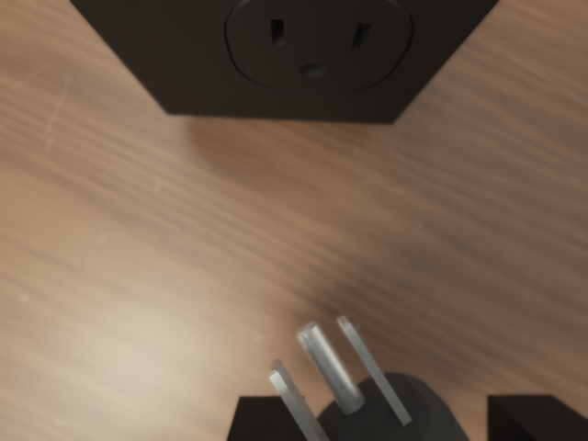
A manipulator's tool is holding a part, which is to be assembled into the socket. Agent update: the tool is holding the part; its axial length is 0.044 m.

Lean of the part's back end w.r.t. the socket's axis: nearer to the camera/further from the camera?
further
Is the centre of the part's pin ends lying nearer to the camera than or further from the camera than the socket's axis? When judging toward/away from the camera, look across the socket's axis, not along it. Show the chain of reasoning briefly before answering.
Tip at [306, 334], socket at [316, 53]
Gap along the axis ≈ 47.2 mm
Pushed straight in, it lands at [314, 67]
Its miss has a component of 13.4 px further from the camera
Scale that way ≈ 3.04 px/mm
Offset = 13.4 / 3.04 = 4.4 mm
=> further
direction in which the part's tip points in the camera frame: [-0.54, -0.84, 0.07]
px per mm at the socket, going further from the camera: 3.3
